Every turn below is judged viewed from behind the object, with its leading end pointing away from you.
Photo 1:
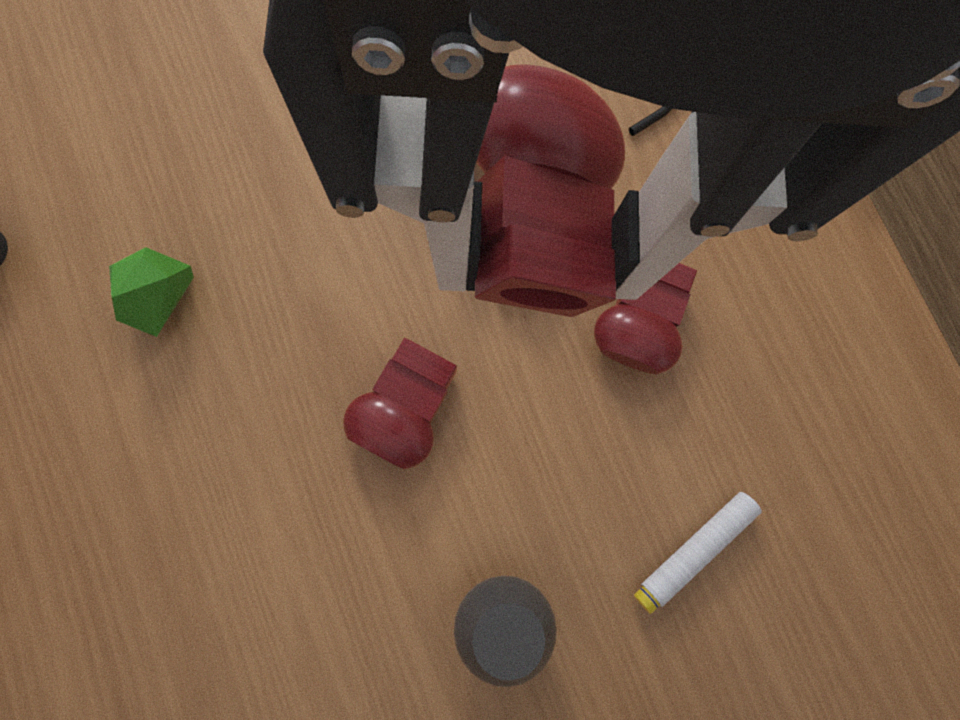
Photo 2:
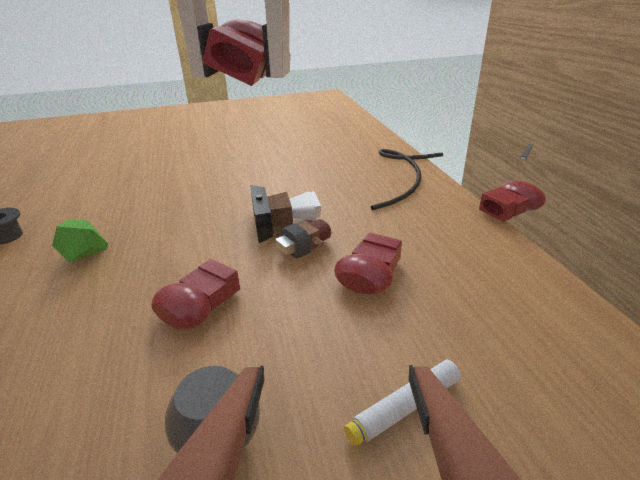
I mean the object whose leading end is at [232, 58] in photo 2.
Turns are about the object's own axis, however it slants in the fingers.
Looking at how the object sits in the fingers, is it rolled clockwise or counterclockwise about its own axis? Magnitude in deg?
Counterclockwise, 24°
